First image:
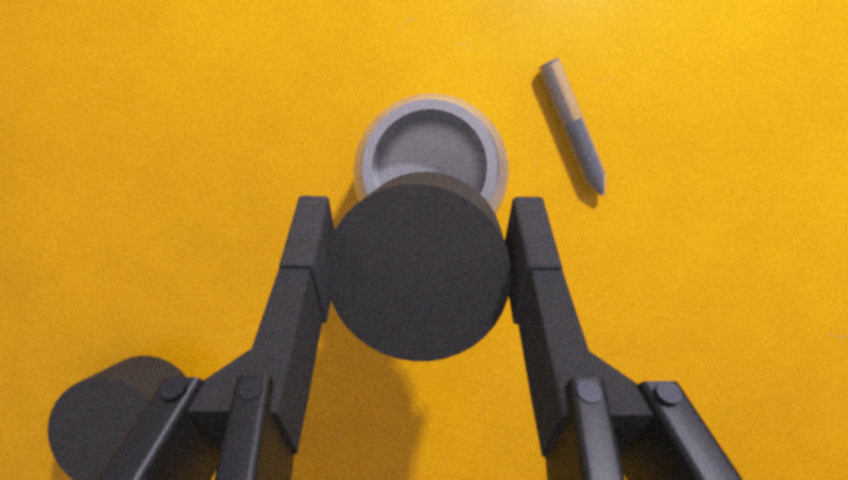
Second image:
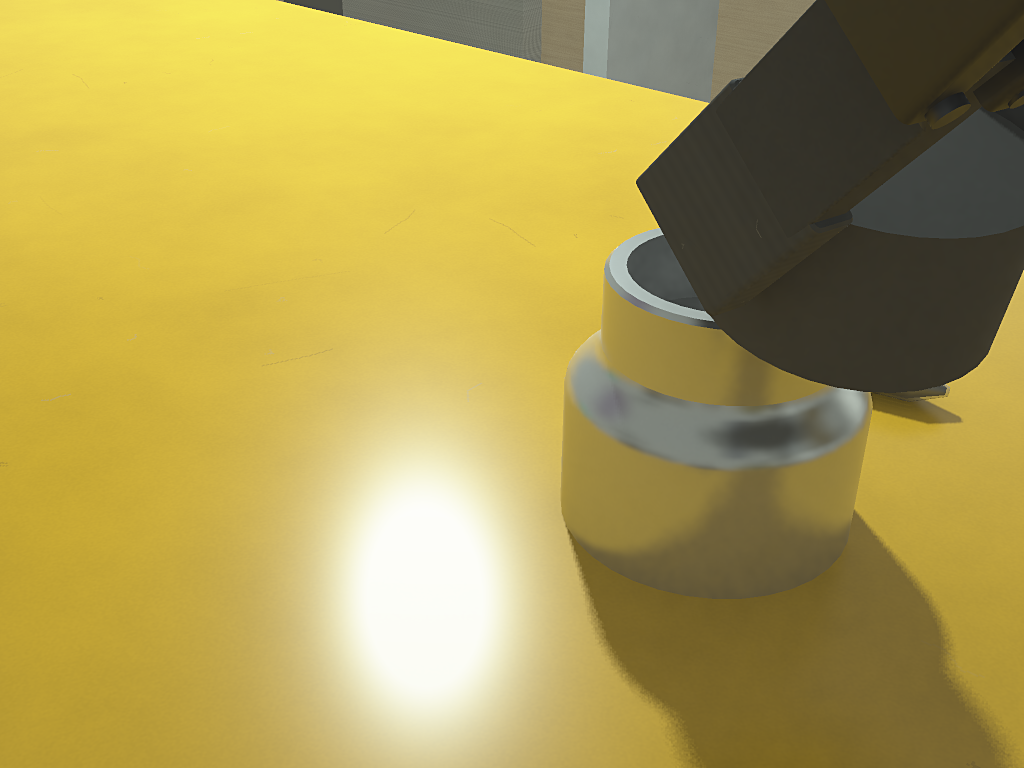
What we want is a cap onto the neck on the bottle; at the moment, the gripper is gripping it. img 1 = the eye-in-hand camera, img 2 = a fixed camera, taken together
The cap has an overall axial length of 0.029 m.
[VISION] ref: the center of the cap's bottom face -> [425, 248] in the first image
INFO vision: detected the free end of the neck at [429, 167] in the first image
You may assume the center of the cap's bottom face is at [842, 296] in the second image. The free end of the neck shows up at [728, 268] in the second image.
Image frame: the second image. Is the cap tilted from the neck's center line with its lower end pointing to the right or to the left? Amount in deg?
6° left
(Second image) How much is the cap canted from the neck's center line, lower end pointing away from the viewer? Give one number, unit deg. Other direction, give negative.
+9
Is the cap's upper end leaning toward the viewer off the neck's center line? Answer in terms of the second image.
Yes
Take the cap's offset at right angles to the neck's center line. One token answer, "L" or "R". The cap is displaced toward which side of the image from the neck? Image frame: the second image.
R
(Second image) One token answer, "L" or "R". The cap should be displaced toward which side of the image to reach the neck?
L
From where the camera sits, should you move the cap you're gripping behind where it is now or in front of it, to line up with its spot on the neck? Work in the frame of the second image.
Behind
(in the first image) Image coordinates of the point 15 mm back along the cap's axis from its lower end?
[421, 261]
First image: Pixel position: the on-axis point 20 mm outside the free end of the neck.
[428, 162]
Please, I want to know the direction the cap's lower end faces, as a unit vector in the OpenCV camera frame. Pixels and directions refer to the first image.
[0.11, -0.25, 0.96]
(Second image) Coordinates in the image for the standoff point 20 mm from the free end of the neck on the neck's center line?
[739, 169]
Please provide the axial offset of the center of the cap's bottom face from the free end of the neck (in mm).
5.0
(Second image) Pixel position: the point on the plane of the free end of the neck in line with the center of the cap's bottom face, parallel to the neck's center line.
[838, 322]
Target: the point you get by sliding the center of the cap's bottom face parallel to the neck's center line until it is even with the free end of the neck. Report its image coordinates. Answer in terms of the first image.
[426, 247]
